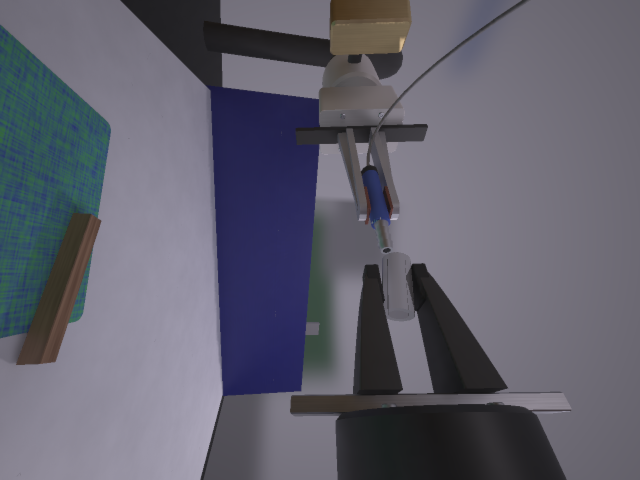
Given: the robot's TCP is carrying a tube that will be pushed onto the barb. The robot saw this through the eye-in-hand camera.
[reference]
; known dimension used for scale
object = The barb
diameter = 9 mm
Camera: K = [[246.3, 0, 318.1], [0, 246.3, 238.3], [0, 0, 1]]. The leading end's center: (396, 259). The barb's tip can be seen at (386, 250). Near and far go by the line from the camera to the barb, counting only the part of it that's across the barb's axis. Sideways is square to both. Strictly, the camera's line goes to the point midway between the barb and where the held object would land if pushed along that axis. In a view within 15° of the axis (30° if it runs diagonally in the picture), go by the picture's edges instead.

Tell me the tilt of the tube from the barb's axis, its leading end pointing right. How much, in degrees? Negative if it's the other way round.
+9
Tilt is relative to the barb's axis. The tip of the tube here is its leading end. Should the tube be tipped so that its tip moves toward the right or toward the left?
Its tip should move toward the left.
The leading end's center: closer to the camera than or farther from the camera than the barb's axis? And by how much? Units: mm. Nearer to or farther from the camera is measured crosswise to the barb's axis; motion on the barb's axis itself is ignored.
Closer, 1.4 mm
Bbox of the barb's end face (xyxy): [380, 246, 393, 254]
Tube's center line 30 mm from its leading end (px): (398, 311)
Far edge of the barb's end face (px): (387, 253)
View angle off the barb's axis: 55°
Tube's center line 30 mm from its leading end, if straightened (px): (409, 312)
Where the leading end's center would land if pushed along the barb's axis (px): (393, 247)
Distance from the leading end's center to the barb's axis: 3.9 mm
